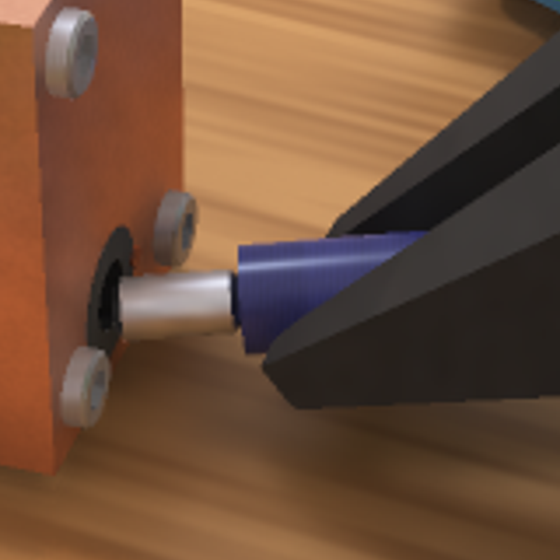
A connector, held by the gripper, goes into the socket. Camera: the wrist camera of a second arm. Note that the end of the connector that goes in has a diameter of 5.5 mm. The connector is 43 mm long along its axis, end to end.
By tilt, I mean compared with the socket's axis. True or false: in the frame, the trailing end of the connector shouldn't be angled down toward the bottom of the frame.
False
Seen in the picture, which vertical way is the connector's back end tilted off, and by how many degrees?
Up, 15°
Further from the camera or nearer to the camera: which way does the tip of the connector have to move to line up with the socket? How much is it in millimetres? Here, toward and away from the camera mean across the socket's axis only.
0.6 mm further
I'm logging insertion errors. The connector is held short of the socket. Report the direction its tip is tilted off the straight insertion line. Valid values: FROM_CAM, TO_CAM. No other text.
TO_CAM
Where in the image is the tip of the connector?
[114, 310]
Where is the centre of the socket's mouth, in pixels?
[110, 295]
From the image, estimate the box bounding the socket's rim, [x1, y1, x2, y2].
[98, 259, 122, 331]
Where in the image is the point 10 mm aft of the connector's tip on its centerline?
[230, 301]
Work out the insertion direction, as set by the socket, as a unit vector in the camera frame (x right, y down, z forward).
[-0.94, -0.19, 0.28]
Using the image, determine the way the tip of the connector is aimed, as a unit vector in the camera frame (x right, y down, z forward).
[-0.99, 0.07, 0.12]
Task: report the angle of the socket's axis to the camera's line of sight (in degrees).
74
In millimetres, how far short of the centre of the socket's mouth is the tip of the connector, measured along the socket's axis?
0.7 mm
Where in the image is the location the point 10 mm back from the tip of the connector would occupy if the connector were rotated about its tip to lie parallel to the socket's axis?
[225, 331]
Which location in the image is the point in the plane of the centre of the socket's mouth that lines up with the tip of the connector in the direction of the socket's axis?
[106, 308]
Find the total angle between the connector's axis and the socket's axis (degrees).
18
